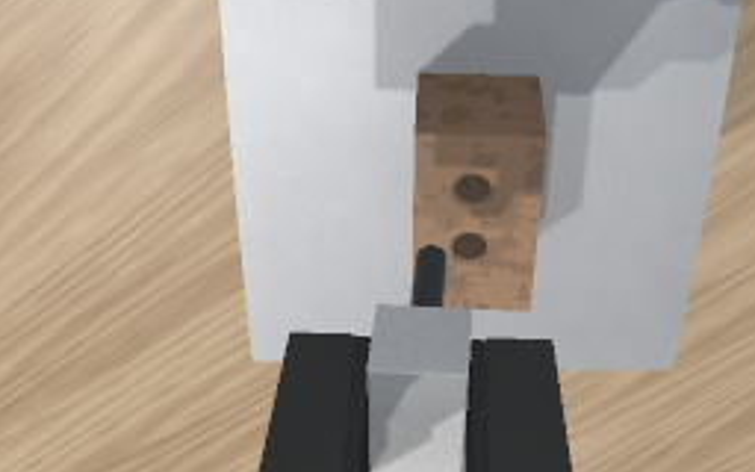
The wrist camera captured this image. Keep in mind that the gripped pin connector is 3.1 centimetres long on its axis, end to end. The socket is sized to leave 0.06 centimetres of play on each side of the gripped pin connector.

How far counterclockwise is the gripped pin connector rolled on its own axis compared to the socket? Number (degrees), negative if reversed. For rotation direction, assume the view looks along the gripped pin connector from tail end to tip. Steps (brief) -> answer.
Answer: Across its tip, its midline runs from (416, 286) to (445, 287)
Matched to the socket, that would run from (416, 286) to (445, 287)
So it's rolled about 0°
Answer: 0
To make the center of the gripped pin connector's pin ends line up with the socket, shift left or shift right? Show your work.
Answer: Tip at (430, 286), socket at (471, 220)
Gap along the axis ≈ 17.0 mm
Pushed straight in, it lands at (432, 219)
Its miss has a component of 38.8 px left
Scale that way ≈ 6.05 px/mm
Offset = 38.8 / 6.05 = 6.4 mm
Answer: right
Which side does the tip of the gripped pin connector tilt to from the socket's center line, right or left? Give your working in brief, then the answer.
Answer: Tip at (430, 286)
30 mm back along its center line: (416, 432)
If it were straight, that would be at (426, 431)
The difference has a component of 9.9 px left
At about 7.43 px/mm, that's 9.9 / 7.43 = 1.3 mm
Its tail end leans asin(1.3 / 30) = 2° that way, so its tip points right
Answer: right
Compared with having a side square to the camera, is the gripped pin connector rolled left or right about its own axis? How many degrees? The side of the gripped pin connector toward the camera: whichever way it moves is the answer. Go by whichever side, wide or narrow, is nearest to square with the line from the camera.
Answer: left, 3 degrees
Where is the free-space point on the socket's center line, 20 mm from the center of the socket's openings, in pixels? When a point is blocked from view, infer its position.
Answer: (472, 300)
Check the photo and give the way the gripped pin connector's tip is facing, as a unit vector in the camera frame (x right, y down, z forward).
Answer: [0.07, -0.55, 0.83]
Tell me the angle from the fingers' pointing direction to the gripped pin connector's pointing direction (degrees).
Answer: 3 degrees
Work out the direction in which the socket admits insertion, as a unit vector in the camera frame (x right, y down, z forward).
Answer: [0.03, -0.54, 0.84]
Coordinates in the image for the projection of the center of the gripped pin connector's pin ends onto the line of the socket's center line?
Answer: (472, 288)
